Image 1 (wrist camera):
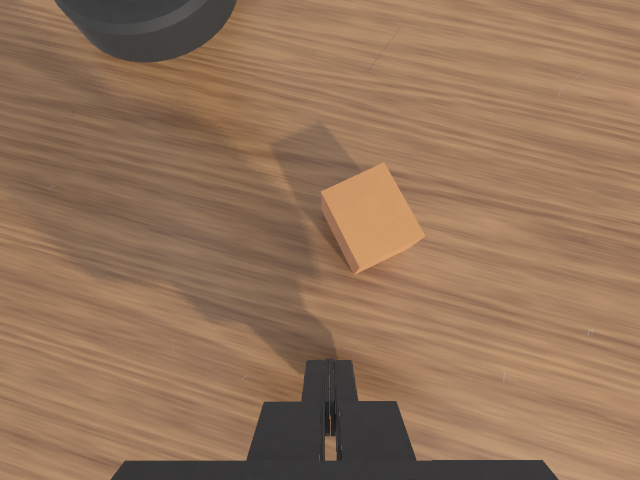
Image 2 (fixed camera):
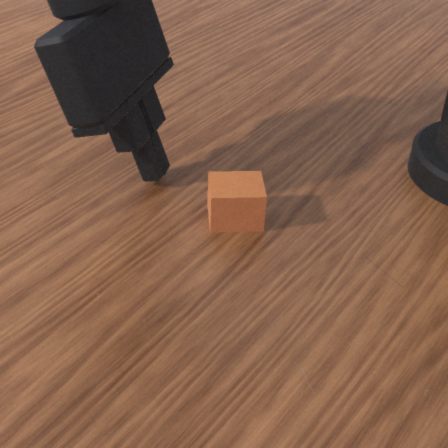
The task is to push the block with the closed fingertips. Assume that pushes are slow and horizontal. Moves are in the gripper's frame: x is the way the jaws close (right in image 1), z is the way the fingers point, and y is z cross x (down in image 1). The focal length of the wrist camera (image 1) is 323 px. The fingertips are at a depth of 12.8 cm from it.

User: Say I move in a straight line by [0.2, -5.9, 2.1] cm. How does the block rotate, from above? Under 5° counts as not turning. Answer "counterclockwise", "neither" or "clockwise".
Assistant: clockwise

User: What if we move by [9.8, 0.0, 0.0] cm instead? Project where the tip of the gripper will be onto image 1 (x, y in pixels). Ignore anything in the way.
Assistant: [580, 371]

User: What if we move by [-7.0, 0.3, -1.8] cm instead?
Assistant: [128, 410]
